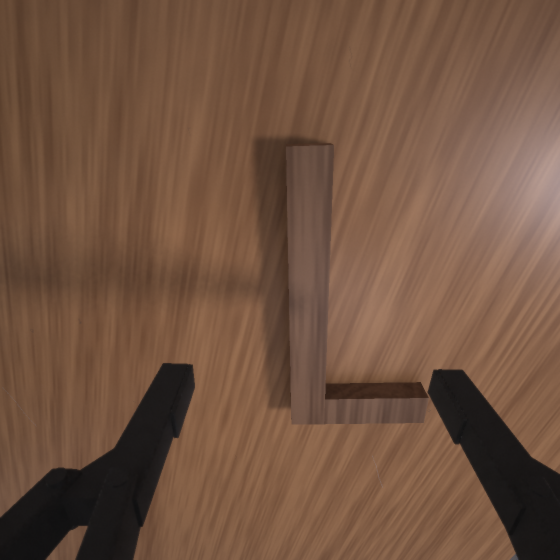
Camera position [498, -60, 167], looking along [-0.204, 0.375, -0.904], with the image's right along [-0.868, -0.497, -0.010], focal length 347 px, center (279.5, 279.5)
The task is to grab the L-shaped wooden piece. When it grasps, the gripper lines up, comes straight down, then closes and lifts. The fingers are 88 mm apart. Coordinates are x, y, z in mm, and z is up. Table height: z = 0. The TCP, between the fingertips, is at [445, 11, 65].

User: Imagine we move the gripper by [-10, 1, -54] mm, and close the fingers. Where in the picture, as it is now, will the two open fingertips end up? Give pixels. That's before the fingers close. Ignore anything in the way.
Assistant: [234, 315] and [403, 319]

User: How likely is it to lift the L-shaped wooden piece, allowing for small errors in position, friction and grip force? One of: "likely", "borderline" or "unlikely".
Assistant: borderline

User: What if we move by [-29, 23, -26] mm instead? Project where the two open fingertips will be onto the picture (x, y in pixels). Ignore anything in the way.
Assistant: [243, 396] and [425, 400]

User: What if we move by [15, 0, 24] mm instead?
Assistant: [130, 408] and [421, 415]

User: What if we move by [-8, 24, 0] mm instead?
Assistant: [187, 423] and [405, 428]

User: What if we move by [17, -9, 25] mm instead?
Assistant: [133, 390] and [437, 396]

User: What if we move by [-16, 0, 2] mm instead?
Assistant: [231, 395] and [464, 401]

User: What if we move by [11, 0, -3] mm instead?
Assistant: [170, 358] and [404, 364]

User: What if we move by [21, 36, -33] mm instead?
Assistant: [140, 362] and [321, 366]

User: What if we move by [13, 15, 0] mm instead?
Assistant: [147, 388] and [378, 393]
